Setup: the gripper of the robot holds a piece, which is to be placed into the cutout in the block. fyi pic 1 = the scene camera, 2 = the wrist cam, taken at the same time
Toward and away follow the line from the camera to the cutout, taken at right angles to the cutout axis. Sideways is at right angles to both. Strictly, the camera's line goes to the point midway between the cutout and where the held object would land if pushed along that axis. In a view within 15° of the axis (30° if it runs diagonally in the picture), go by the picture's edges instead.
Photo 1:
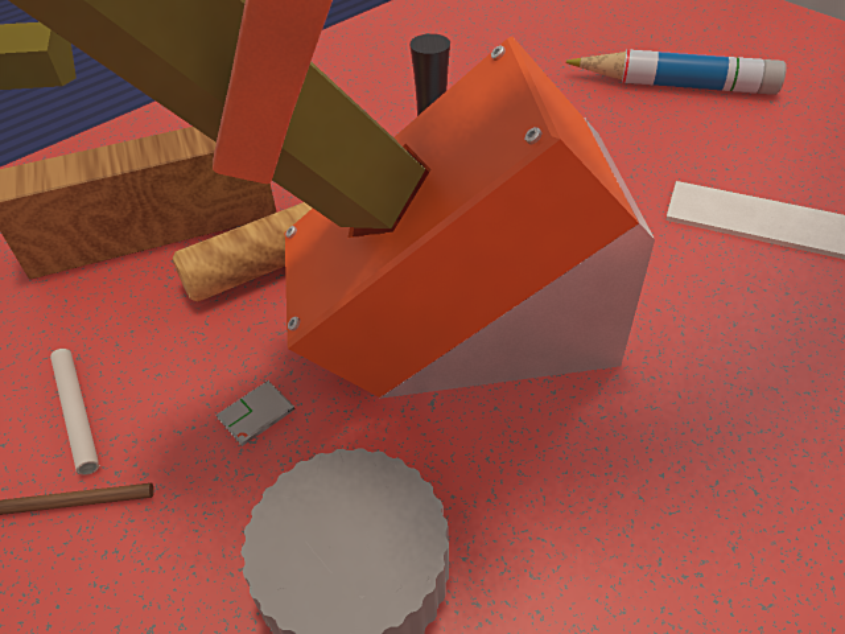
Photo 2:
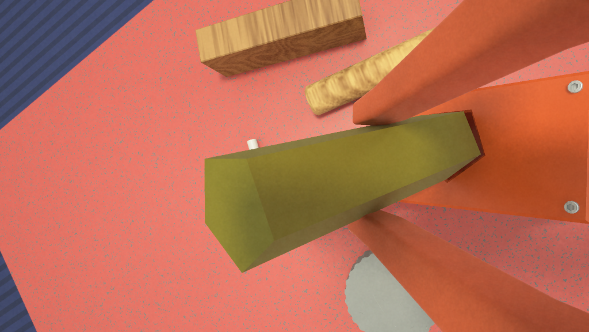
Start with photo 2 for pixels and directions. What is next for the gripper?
Tilt the piece's rear end 11.5 degrees toward the top of the picture and 8.1 degrees further from the camera, pivoting on its tip. Then push it straight in.
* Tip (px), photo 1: (377, 186)
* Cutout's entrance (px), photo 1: (386, 193)
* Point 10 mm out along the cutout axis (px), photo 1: (363, 175)
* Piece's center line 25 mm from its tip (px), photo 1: (326, 144)
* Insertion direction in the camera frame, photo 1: [0.66, 0.44, 0.61]
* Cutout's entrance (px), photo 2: (448, 143)
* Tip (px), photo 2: (443, 143)
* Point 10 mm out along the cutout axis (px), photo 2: (435, 142)
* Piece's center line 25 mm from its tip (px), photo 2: (415, 152)
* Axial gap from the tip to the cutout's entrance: 0.0038 m
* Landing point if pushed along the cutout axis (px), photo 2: (448, 143)
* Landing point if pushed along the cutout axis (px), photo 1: (386, 193)
